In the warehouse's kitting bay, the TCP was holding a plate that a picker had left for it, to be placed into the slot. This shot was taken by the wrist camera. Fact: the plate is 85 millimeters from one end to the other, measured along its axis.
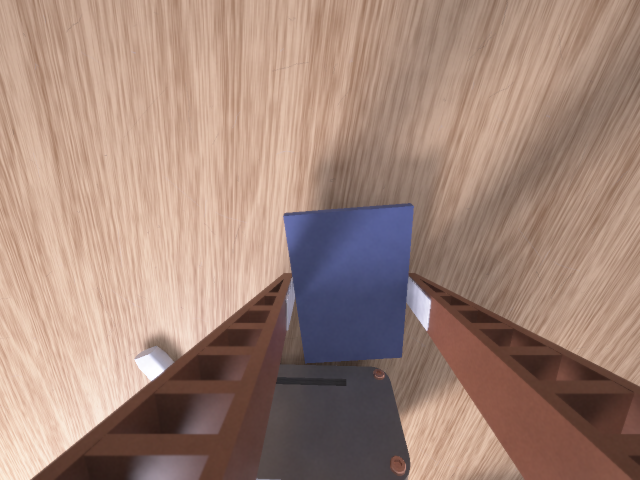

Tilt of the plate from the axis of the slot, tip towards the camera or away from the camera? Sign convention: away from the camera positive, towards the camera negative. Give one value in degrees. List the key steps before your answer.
If it were straight, the plate would be seen about 44° from end-on
It's seen about 40° from end-on
Its rear end leans 44 - 40 = 4° towards the camera, so its tip points away from the camera
Final answer: 4
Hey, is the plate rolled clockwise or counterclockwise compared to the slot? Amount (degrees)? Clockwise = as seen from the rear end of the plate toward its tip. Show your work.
Across its tip, its midline runs from (305,360) to (400,355)
Matched to the slot, that would run from (305,359) to (401,356)
So it's rolled about 2° counterclockwise
Final answer: Counterclockwise, 2°
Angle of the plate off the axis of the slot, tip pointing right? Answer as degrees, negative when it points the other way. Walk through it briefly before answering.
Tip at (352,357)
50 mm back along its center line: (350,281)
If it were straight, that would be at (356,277)
The difference has a component of 7.3 px left
At about 2.13 px/mm, that's 7.3 / 2.13 = 3.4 mm
Its rear end leans asin(3.4 / 50) = 4° that way, so its tip points right
Final answer: 4
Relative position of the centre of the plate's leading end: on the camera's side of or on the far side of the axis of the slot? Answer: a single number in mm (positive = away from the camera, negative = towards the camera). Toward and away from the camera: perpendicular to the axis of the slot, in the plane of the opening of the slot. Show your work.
Tip at (352,357), slot at (295,381)
Gap along the axis ≈ 5.5 mm
Pushed straight in, it lands at (352,365)
Its miss has a component of 15.8 px away from the camera
Scale that way ≈ 1.59 px/mm
Offset = 15.8 / 1.59 = 9.9 mm
Final answer: 9.9
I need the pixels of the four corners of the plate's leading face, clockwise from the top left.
(305,357), (399,352), (401,357), (305,363)
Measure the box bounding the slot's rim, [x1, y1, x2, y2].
[244, 376, 346, 386]
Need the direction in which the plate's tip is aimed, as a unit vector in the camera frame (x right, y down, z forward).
[0.08, 0.90, 0.42]
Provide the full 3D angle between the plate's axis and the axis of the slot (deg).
5°
